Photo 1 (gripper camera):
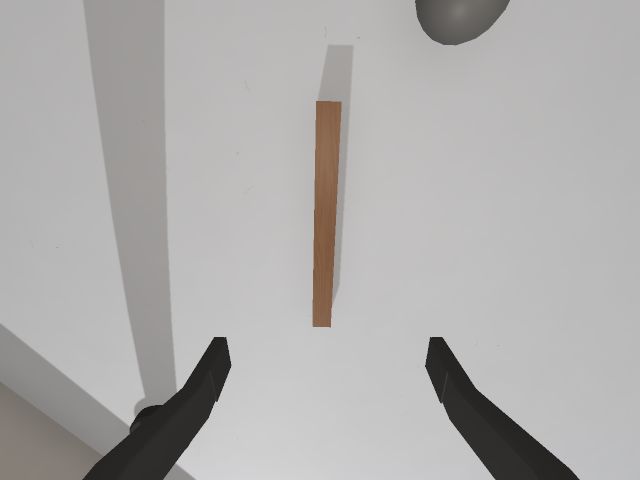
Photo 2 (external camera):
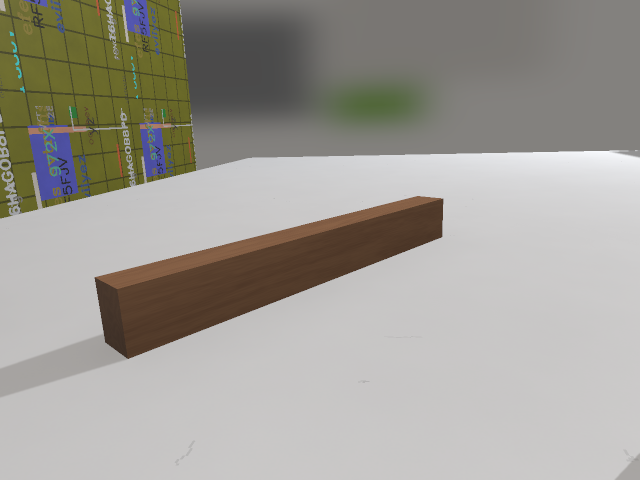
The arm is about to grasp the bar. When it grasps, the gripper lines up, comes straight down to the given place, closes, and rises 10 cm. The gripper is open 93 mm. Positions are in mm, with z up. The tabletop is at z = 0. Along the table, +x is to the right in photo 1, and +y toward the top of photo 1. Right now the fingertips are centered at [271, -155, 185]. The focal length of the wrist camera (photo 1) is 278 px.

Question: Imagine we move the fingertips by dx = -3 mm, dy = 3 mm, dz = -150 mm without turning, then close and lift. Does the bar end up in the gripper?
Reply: No.

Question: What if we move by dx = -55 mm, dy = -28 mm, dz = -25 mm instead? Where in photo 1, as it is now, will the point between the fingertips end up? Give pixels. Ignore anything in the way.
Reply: [233, 355]

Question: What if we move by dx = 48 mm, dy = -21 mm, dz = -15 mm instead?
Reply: [414, 361]

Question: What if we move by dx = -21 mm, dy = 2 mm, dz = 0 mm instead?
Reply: [282, 348]

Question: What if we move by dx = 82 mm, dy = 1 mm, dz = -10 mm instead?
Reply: [491, 337]
